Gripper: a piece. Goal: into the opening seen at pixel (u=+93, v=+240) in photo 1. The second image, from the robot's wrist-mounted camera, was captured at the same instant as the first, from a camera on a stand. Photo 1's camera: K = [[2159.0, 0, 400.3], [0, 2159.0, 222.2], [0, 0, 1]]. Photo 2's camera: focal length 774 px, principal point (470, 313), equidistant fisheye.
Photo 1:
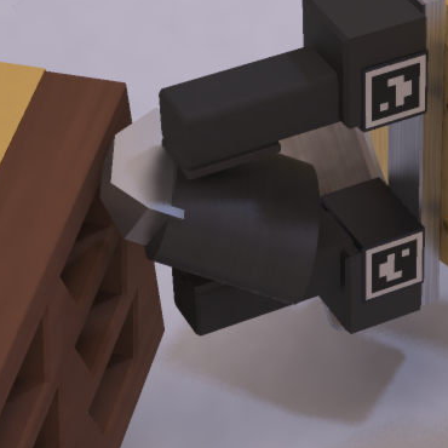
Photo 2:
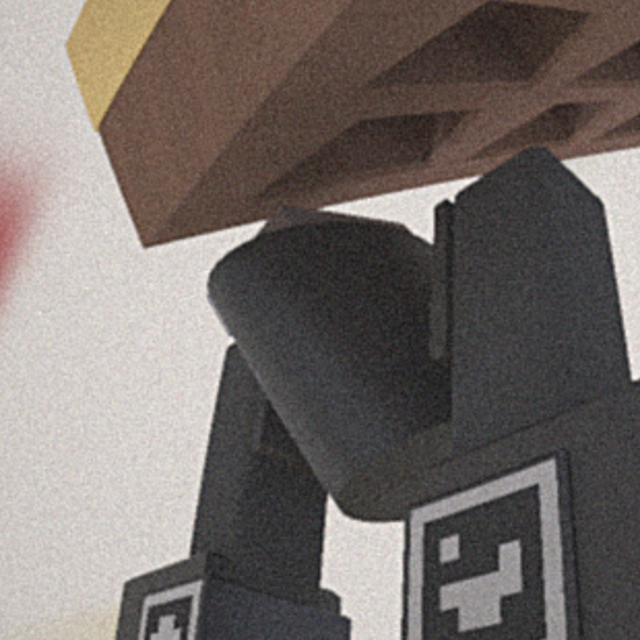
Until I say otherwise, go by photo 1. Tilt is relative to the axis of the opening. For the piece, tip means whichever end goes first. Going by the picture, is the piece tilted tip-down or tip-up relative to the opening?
tip-up

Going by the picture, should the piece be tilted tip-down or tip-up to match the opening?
tip-down

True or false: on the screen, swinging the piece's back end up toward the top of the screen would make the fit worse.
False

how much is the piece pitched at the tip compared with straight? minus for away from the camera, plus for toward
+28°

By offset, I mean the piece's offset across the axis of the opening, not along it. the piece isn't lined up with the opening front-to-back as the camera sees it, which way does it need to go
back, away from the camera

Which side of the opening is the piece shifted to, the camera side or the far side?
The camera side, 7.9 mm.

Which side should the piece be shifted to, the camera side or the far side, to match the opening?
The far side, 7.9 mm.

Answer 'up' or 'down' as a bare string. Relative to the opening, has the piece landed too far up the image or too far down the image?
up

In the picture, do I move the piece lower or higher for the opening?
Move it lower in the picture.

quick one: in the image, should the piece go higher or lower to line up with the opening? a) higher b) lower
b
